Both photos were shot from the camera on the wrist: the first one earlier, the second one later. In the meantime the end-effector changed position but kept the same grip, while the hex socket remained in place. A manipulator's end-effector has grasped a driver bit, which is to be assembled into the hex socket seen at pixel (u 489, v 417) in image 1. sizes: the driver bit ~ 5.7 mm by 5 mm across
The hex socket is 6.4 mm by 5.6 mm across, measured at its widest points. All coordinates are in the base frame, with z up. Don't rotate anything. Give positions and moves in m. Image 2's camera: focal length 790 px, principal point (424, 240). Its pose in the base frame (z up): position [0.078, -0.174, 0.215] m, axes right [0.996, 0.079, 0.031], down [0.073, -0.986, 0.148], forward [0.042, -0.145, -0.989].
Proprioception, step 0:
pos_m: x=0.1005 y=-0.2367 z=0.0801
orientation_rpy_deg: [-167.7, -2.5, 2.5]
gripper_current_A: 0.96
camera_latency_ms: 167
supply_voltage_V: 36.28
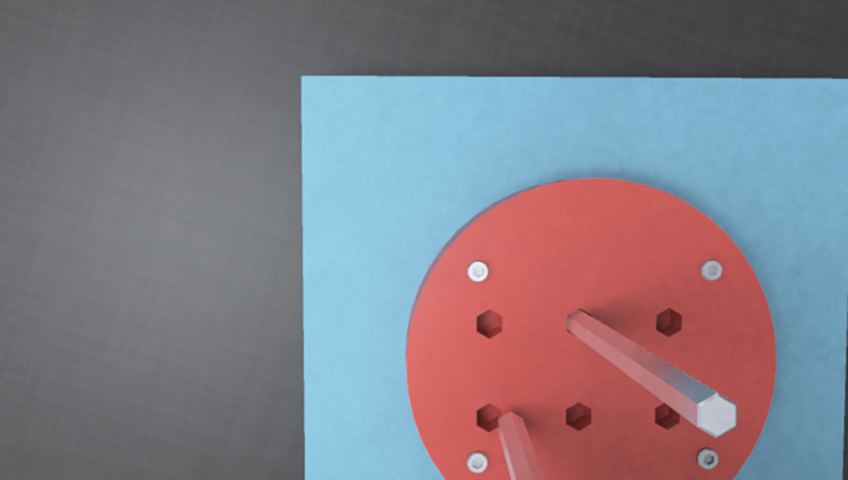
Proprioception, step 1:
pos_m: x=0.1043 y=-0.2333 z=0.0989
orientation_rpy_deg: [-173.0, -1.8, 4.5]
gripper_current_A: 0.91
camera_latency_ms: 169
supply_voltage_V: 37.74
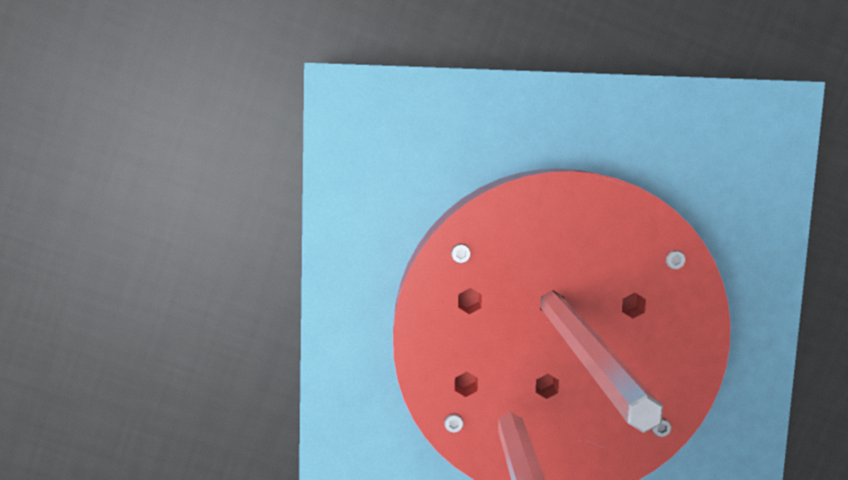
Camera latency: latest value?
169 ms
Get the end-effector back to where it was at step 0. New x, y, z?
x=0.1005 y=-0.2367 z=0.0801
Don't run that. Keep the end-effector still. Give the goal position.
x=0.1043 y=-0.2333 z=0.0989
